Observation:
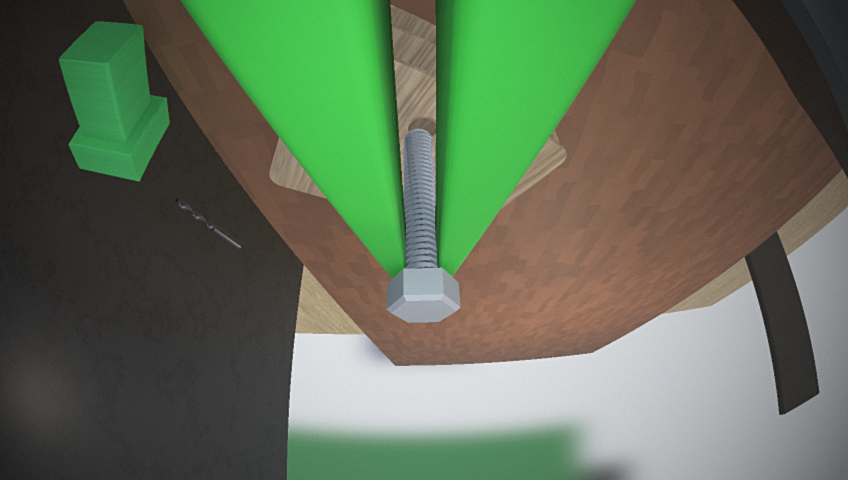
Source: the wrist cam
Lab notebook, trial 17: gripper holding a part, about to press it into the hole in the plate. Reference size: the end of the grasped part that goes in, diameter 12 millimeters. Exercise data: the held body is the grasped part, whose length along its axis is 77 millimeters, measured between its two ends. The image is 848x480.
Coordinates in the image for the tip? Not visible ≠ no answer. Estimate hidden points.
[417, 138]
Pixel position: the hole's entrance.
[422, 130]
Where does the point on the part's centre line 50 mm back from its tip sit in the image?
[421, 235]
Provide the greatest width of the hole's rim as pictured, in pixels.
29 px
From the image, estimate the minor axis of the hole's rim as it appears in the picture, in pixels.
21 px
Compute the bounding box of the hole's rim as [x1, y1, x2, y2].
[407, 119, 437, 140]
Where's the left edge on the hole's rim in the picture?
[407, 130]
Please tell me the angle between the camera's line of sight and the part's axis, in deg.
39 degrees
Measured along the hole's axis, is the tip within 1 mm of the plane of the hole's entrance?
No
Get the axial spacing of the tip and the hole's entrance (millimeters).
7 mm
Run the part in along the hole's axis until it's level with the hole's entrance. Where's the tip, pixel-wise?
[417, 128]
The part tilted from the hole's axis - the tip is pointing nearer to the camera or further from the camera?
Further
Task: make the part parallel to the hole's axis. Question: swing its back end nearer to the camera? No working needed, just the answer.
No
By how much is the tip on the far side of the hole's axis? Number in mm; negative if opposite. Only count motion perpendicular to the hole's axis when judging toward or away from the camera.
-1
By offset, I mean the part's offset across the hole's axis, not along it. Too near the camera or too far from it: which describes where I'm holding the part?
Too near the camera.
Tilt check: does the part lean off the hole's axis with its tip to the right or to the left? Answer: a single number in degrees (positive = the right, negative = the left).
-1
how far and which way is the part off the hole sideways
2 mm left
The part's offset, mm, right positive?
-2 mm
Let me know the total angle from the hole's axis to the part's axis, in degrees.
6 degrees
